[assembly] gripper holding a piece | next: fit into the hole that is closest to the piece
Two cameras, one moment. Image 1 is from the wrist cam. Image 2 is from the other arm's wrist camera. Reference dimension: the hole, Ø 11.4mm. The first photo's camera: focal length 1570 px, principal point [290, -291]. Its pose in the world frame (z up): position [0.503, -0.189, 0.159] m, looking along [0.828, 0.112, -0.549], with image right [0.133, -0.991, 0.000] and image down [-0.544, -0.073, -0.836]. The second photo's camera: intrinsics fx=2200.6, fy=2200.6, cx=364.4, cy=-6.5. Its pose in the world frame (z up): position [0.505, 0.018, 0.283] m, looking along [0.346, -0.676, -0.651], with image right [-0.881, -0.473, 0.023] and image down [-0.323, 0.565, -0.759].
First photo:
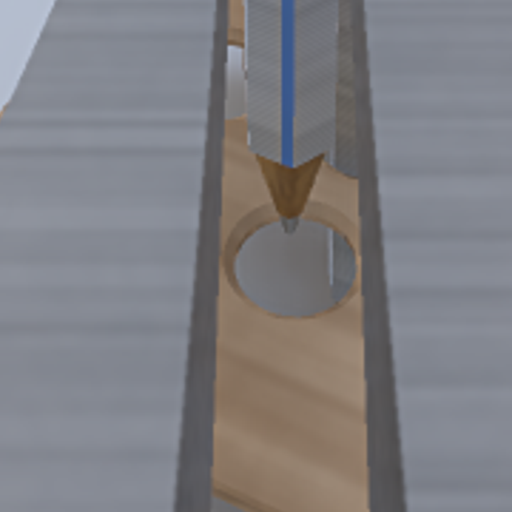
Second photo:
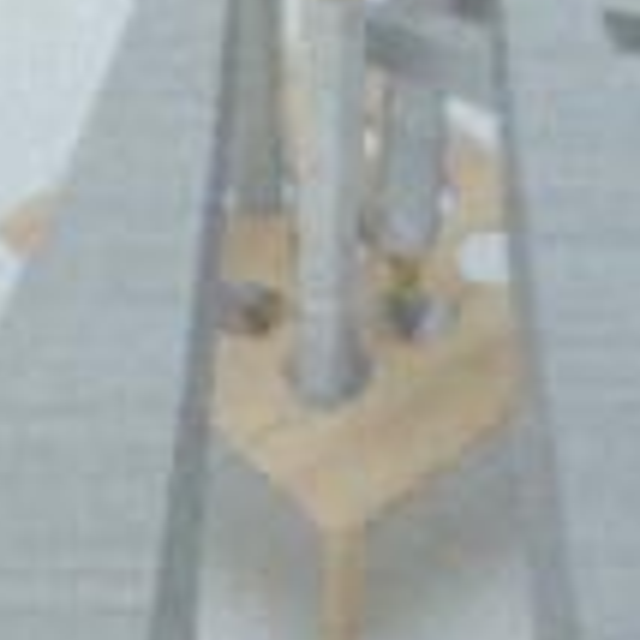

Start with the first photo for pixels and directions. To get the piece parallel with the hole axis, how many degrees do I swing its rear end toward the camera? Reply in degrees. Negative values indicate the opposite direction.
0.1

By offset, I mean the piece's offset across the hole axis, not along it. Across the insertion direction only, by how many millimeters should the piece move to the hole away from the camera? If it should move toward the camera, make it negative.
-1.0 mm

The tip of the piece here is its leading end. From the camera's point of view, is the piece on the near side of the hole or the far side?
The far side.

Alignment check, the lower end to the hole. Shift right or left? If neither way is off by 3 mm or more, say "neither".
neither

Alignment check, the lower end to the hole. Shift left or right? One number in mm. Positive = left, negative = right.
-0.5
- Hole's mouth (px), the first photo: [295, 256]
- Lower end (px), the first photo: [290, 231]
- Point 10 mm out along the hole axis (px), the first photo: [295, 184]
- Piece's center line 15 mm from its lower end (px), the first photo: [290, 118]
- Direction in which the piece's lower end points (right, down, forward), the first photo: [0.00, 0.84, 0.55]
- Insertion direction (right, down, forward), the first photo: [0.00, 0.84, 0.55]
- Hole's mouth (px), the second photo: [412, 310]
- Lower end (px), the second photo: [405, 300]
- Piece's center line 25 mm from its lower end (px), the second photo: [410, 179]
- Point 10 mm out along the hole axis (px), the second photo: [414, 264]
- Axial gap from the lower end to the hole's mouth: 2.3 mm
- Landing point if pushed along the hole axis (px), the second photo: [404, 311]
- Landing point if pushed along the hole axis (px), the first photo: [290, 247]
